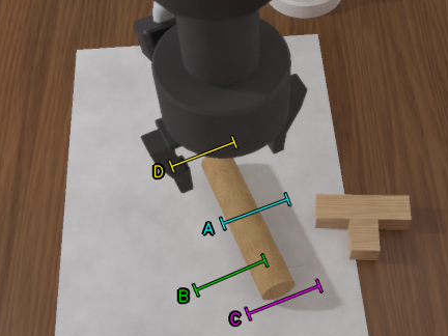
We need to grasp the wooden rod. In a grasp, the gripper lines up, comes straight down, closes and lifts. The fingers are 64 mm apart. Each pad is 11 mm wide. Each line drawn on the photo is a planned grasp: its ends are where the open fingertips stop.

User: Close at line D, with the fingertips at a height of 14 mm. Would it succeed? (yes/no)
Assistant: no
